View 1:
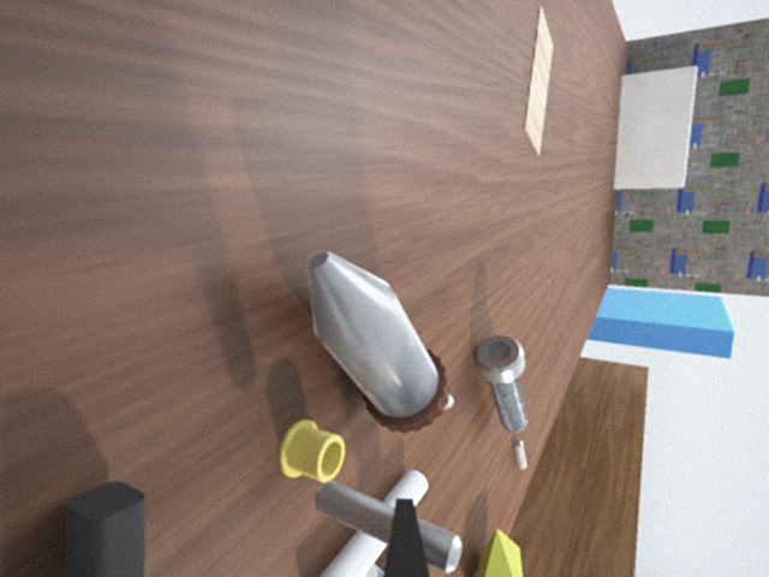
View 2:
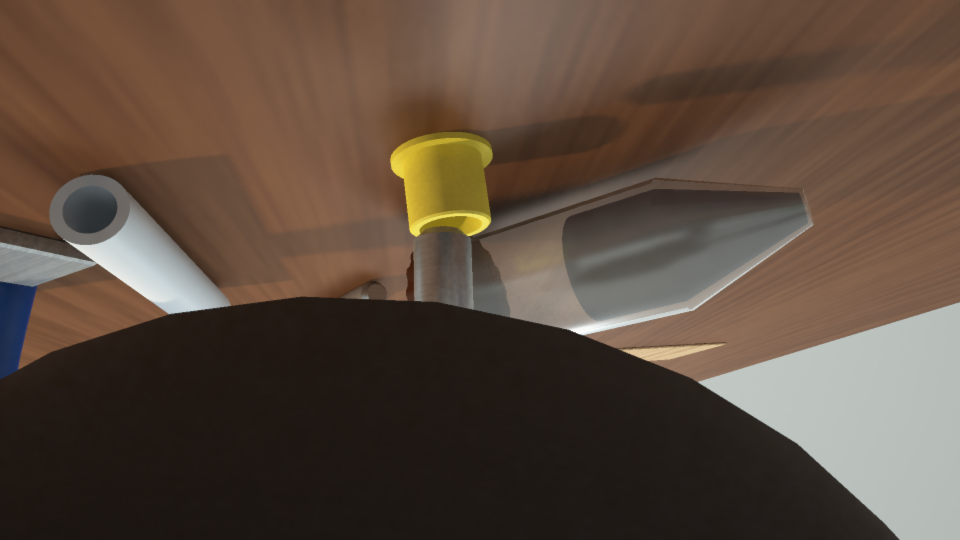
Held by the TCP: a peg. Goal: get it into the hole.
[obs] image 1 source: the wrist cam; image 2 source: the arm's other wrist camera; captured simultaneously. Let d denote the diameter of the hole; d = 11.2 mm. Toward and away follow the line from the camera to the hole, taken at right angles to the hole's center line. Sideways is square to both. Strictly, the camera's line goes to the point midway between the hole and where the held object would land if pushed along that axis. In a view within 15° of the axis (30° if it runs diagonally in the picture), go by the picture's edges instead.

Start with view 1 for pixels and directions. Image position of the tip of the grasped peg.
(321, 493)
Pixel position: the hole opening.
(331, 458)
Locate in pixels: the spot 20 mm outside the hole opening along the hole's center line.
(385, 477)
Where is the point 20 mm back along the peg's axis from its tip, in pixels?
(380, 521)
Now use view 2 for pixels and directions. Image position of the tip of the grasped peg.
(442, 232)
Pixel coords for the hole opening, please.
(450, 227)
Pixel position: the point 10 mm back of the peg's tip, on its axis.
(443, 294)
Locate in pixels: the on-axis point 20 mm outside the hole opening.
(465, 338)
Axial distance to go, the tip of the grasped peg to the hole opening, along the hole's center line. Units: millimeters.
4.8 mm
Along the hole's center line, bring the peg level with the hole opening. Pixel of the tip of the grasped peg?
(438, 203)
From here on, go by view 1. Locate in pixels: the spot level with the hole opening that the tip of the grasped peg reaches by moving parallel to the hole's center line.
(308, 488)
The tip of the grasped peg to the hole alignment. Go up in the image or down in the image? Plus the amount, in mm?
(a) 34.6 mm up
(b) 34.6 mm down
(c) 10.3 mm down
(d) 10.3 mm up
d
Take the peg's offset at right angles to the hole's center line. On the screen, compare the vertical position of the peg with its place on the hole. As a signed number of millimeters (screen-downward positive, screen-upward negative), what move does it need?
-10.3 mm
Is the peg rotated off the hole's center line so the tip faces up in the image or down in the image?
up
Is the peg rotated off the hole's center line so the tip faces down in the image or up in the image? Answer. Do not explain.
up
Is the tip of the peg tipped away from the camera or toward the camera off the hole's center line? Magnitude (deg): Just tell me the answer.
5° toward
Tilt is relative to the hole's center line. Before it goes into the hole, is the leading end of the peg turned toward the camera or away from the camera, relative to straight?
toward
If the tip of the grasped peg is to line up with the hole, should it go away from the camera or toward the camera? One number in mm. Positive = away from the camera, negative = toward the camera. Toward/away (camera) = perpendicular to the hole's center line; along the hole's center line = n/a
6.7
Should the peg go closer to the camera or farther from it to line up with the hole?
Farther
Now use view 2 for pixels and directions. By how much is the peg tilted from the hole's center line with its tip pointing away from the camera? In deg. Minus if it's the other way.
-1
